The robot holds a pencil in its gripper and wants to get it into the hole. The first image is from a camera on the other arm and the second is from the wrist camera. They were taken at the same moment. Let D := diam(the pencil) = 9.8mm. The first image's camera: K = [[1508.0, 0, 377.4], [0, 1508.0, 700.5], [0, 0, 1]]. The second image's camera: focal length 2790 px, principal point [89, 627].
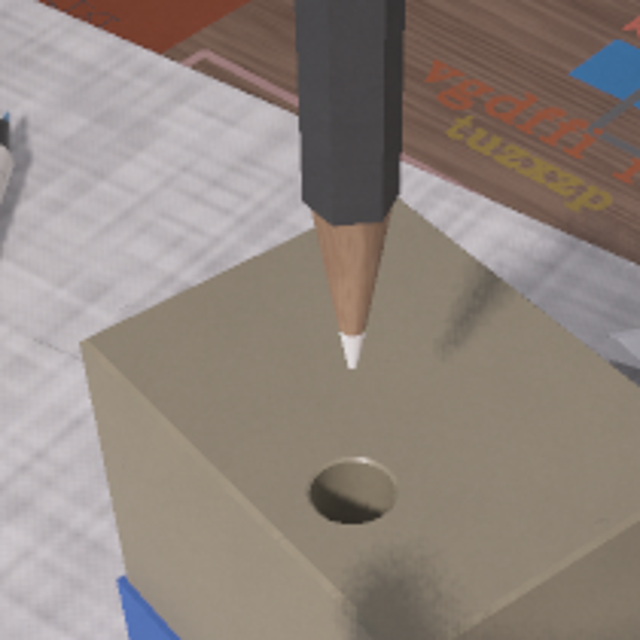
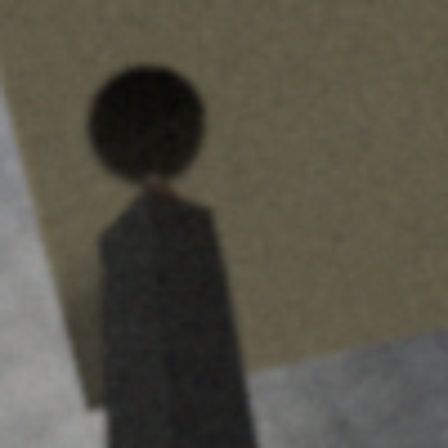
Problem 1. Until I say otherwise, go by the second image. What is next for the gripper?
It's lined up and straight, so push it straight in.
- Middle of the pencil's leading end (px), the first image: [352, 365]
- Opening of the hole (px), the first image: [352, 490]
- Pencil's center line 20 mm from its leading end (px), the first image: [351, 213]
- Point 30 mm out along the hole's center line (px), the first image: [350, 293]
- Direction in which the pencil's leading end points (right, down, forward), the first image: [-0.01, 0.58, 0.82]
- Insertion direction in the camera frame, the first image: [-0.01, 0.58, 0.82]
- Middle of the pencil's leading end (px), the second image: [155, 181]
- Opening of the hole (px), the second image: [148, 124]
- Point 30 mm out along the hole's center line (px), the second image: [156, 210]
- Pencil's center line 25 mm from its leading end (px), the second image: [164, 264]
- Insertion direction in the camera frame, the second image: [0.00, -0.39, 0.92]
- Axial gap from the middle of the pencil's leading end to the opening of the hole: 20.0 mm
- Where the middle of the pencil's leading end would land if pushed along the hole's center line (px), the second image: [149, 126]
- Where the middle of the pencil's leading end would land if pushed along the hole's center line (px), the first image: [353, 490]
